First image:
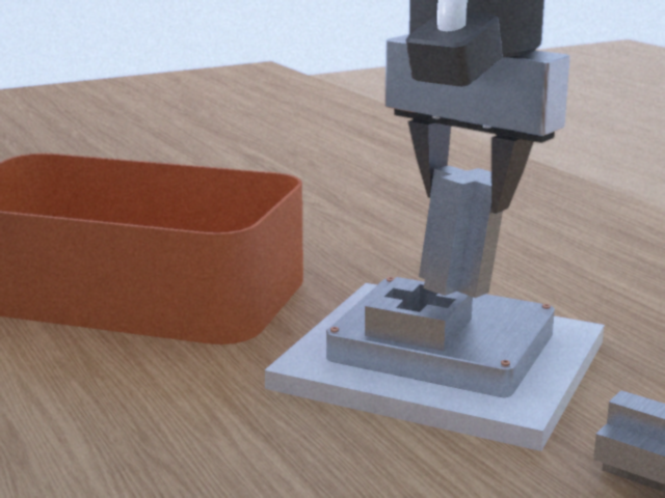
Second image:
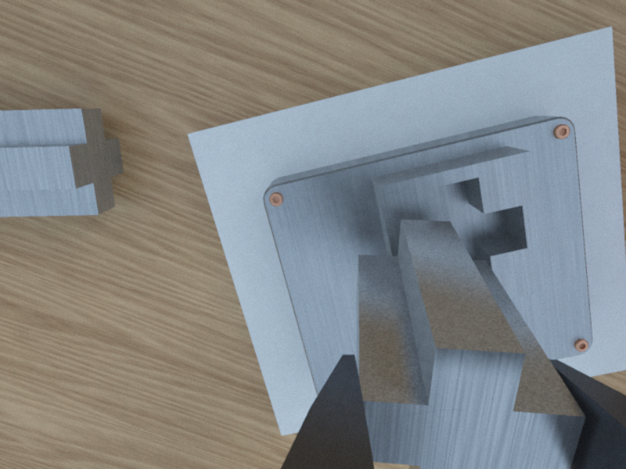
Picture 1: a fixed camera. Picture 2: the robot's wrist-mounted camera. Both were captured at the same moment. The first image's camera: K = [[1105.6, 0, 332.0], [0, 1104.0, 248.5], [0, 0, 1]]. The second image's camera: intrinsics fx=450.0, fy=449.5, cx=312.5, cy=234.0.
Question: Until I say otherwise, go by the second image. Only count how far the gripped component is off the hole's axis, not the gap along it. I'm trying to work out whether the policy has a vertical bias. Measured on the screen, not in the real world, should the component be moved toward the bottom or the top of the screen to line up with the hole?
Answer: Top
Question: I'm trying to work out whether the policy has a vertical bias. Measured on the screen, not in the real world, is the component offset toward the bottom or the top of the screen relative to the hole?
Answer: Bottom
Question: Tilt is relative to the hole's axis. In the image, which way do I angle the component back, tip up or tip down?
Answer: Tip down
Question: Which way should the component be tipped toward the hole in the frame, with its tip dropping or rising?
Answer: dropping
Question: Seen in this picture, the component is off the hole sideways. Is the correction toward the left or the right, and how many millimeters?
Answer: Toward the right, 16.9 mm
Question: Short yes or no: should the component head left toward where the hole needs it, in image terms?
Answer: No
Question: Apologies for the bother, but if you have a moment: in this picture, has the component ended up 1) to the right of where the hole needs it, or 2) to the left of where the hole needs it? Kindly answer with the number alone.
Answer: 2
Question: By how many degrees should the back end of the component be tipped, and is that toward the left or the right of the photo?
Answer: 4°, toward the right.
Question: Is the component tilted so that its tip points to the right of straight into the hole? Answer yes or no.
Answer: yes
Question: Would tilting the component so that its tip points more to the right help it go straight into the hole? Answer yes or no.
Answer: no
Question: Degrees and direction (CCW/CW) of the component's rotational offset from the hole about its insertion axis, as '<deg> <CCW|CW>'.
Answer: 15 CW
